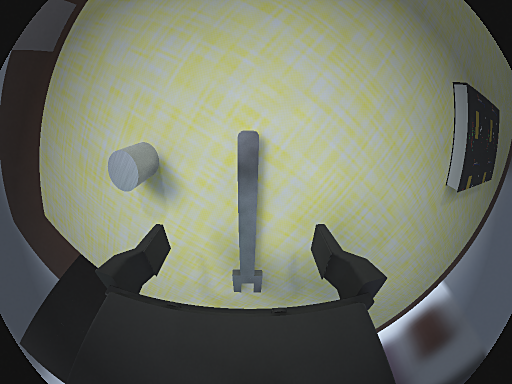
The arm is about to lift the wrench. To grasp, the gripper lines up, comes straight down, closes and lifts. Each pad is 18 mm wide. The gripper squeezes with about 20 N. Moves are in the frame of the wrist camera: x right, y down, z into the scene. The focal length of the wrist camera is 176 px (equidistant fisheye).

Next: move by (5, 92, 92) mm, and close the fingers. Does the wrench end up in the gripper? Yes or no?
Yes
